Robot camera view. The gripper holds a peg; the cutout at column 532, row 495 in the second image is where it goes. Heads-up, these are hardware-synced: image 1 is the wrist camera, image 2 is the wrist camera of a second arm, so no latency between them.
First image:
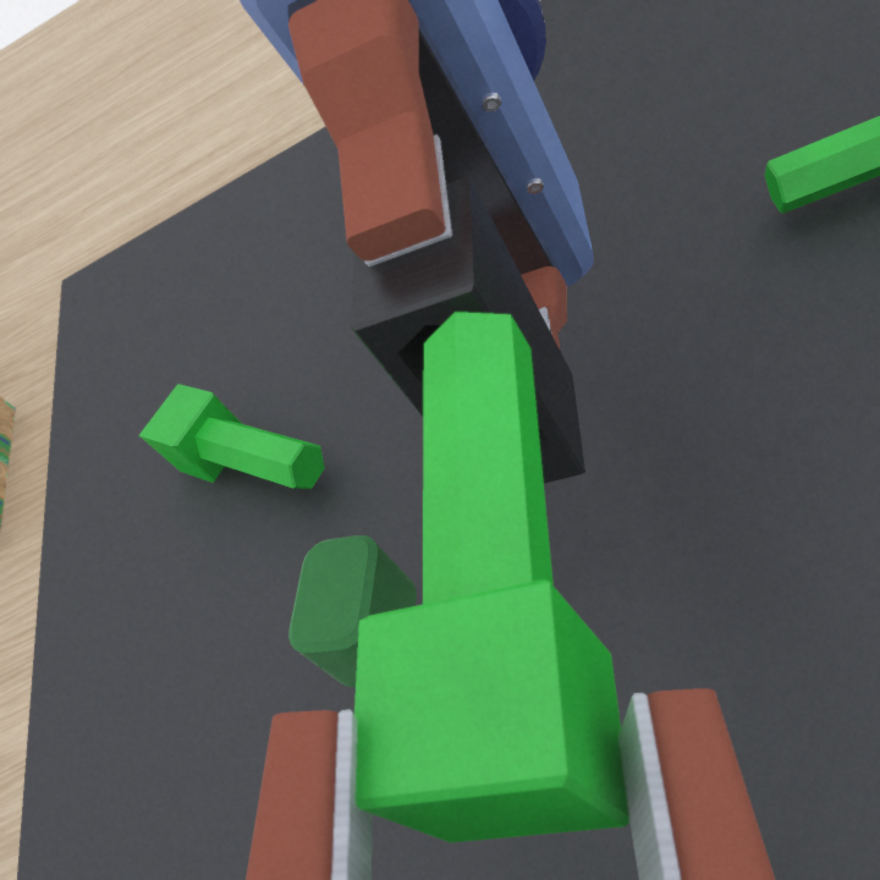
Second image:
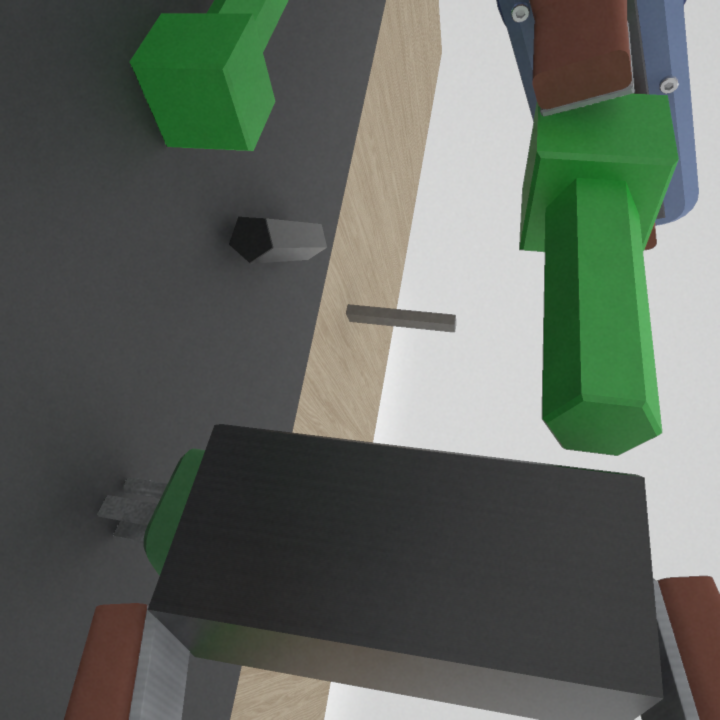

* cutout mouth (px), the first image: [447, 356]
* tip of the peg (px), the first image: [477, 342]
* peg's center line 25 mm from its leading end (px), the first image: [482, 451]
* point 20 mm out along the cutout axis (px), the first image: [448, 433]
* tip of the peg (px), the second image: [601, 429]
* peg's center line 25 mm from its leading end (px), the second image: [596, 320]
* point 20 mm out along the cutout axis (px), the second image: [534, 403]
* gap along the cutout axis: 0.0086 m
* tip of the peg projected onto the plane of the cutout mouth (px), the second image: [603, 474]
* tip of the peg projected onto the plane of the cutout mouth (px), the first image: [475, 309]
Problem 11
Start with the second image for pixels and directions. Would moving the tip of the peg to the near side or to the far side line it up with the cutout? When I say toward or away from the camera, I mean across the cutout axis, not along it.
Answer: far side
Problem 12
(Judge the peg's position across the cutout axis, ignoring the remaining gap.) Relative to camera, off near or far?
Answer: Near
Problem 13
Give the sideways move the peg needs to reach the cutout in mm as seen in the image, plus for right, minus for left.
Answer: -11.7 mm
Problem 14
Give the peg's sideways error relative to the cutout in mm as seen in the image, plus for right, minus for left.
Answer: +11.7 mm
